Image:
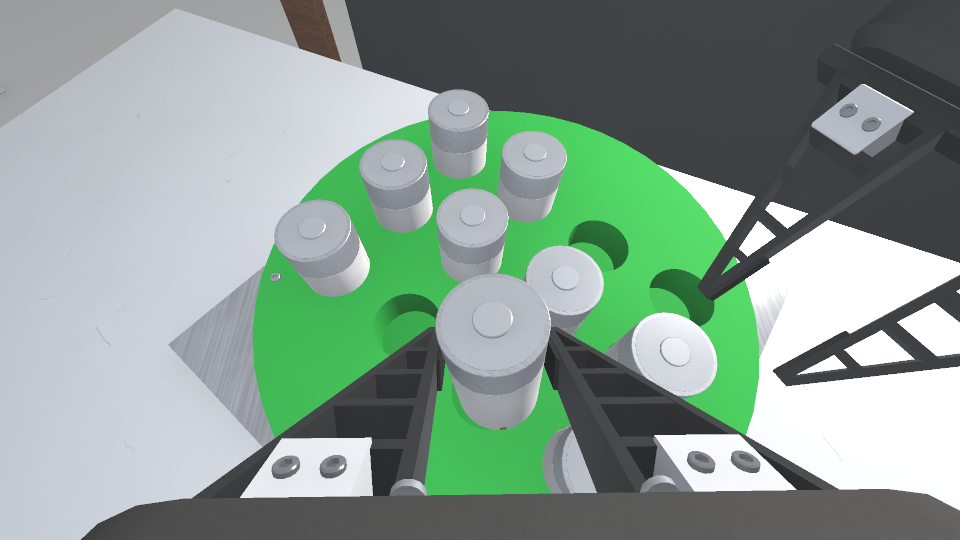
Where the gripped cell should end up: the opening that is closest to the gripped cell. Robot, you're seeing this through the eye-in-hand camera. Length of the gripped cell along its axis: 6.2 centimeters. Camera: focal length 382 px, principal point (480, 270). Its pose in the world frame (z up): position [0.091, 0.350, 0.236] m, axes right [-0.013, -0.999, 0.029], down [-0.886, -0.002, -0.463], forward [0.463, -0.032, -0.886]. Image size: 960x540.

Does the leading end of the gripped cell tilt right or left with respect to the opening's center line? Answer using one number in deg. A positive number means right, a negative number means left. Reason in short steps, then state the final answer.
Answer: Leading end at (497, 388)
50 mm back along its center line: (493, 336)
If it were straight, that would be at (509, 356)
The difference has a component of 15.3 px left
At about 3.27 px/mm, that's 15.3 / 3.27 = 4.7 mm
Its top leans asin(4.7 / 50) = 5° that way, so its leading end points right
Answer: 5
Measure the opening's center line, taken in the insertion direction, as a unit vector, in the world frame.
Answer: [0.00, 0.00, -1.00]
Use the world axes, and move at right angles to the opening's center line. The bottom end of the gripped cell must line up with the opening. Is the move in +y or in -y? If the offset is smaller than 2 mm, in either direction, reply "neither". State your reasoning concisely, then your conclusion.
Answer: Move right ≈ -3.3 mm, along [-0.01, -1.00, 0.00]
Move down in the image ≈ -2.0 mm, along [-1.00, 0.01, 0.00]
y: -3.3 × -1.0 + -2.0 × 0.01 = 3.3 mm
Answer: +y
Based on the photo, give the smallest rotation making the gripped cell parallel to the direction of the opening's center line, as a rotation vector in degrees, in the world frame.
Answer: [5, -7, 0]
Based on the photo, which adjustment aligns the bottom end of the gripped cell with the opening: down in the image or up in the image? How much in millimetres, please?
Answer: Up, 2.0 mm
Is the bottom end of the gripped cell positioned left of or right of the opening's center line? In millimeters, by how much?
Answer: Right, 3.3 mm
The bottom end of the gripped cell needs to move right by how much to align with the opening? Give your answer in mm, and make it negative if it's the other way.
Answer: -3.3
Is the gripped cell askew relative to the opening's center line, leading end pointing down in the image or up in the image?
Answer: Down
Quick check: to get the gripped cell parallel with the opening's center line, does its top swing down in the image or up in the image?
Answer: Down
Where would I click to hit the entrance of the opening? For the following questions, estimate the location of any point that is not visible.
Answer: (488, 390)
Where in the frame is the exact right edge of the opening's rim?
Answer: (524, 390)
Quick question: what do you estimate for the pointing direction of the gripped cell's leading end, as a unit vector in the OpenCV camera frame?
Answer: [0.06, 0.57, 0.82]
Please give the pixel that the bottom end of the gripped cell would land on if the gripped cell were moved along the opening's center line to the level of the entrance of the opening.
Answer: (495, 395)
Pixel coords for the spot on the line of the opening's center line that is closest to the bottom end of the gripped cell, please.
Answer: (489, 383)
